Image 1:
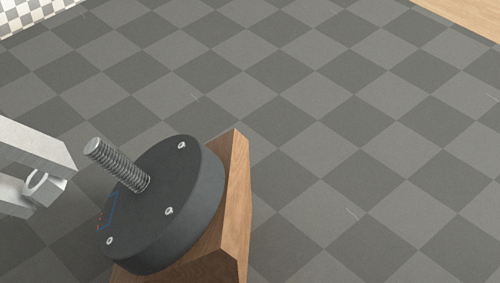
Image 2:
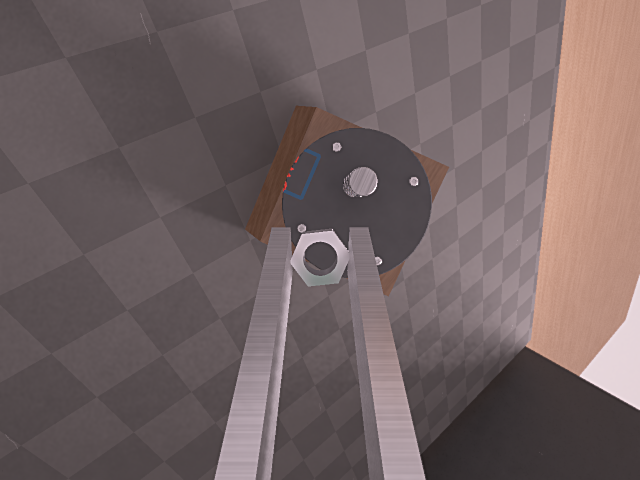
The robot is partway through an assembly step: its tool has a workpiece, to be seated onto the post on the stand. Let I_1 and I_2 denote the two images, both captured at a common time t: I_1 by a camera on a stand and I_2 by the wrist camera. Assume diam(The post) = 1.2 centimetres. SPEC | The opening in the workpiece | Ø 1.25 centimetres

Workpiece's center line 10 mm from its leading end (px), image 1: [37, 177]
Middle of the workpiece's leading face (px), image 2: [320, 254]

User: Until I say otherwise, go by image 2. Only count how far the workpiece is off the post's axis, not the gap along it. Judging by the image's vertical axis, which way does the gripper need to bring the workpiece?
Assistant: Up

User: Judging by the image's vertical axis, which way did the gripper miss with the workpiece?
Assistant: Down
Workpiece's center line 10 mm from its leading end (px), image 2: [320, 258]
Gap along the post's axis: 8.5 mm
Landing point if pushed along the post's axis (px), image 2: [320, 251]
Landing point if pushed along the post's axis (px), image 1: [68, 198]
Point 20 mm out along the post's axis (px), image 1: [60, 122]

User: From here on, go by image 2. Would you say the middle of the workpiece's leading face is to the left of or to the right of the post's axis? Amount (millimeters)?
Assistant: Left, 17.3 mm

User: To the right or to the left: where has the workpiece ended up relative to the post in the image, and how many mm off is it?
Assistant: To the left, 17.3 mm
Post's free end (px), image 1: [90, 145]
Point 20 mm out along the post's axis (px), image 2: [370, 178]
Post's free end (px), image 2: [363, 181]
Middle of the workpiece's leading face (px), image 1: [54, 189]
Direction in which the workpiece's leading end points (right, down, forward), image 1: [0.63, 0.58, 0.52]
